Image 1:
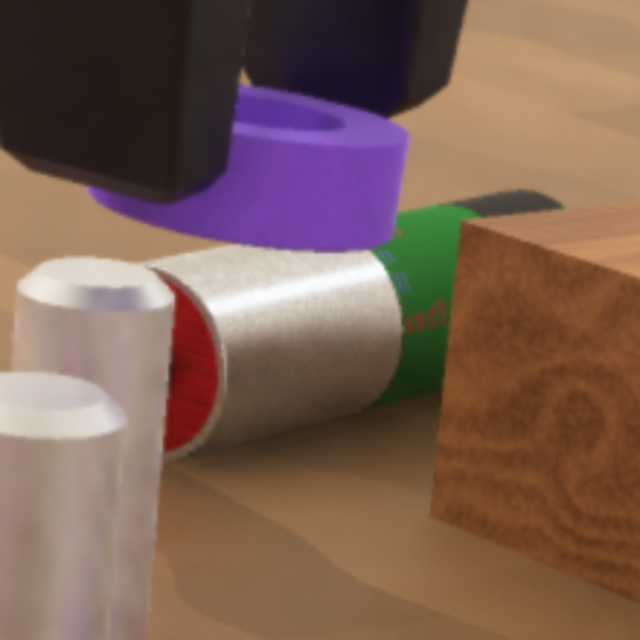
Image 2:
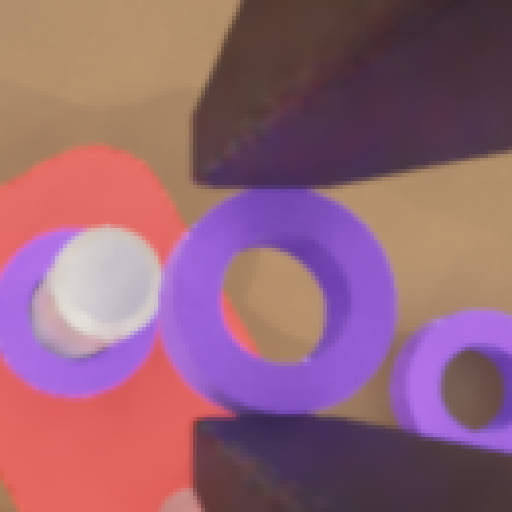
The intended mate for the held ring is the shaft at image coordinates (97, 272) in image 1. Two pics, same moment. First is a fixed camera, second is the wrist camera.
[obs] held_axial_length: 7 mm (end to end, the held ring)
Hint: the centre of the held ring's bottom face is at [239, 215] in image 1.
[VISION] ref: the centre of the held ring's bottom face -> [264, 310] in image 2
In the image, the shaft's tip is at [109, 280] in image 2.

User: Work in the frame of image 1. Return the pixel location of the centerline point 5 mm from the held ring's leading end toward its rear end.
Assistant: [251, 141]
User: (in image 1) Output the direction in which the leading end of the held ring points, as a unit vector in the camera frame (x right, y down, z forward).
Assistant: [-0.15, 0.96, 0.25]
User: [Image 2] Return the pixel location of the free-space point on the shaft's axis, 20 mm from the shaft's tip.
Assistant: [138, 254]
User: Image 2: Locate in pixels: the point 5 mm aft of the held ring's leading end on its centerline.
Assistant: [279, 301]
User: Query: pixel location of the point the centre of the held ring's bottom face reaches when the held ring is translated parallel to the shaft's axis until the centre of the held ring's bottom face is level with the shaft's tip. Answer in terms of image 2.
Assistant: [247, 317]
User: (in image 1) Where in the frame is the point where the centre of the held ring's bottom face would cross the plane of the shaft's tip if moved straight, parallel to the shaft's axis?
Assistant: [230, 320]
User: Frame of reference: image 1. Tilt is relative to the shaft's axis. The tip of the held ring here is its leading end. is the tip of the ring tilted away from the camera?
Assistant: no
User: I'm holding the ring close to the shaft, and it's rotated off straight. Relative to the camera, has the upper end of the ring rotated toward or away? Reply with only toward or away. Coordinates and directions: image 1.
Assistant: away
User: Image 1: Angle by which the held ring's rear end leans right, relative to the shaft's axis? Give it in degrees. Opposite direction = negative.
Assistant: 4
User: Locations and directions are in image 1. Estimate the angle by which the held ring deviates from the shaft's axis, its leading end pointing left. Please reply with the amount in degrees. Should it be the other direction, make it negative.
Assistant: 4
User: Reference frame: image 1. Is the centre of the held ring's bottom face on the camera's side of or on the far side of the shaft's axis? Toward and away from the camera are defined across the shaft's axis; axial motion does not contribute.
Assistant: camera's side
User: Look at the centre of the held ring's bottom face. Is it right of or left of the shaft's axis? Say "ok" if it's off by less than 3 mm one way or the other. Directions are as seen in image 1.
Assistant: right
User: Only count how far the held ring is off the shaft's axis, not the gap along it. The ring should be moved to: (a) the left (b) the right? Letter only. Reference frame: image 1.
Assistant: a
